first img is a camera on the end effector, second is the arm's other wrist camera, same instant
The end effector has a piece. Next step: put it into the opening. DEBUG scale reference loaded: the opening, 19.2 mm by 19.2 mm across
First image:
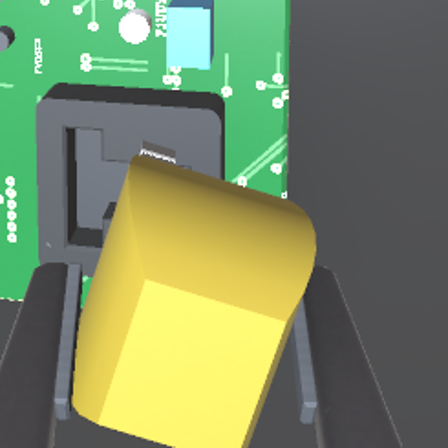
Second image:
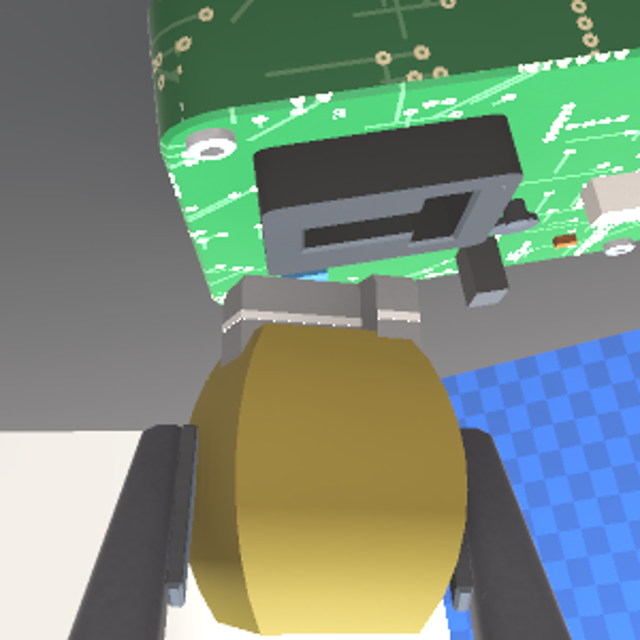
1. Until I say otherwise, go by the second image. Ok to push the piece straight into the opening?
Not yet. Swing the piece's back end 9.1° right, pivoting on its tip. Roll it 17.4° counterclockwise, as seen from its back end. Shift the piece 9.8 mm right. Then push it straight in.
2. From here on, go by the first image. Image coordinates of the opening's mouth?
(126, 193)
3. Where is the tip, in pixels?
(185, 214)
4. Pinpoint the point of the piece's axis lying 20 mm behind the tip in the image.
(188, 298)
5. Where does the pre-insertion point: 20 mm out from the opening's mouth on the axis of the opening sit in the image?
(94, 267)
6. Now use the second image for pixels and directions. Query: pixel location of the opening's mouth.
(384, 229)
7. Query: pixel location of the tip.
(310, 288)
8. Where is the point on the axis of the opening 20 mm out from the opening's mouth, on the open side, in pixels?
(421, 409)
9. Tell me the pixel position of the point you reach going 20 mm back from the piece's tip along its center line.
(311, 481)
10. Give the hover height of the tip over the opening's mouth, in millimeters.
5.4
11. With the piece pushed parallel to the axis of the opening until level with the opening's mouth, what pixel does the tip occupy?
(303, 243)
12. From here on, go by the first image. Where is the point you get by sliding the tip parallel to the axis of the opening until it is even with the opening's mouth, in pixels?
(190, 196)
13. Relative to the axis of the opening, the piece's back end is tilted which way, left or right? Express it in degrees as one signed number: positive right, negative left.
8.7
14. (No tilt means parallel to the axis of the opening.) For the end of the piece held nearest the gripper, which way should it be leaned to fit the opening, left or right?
left
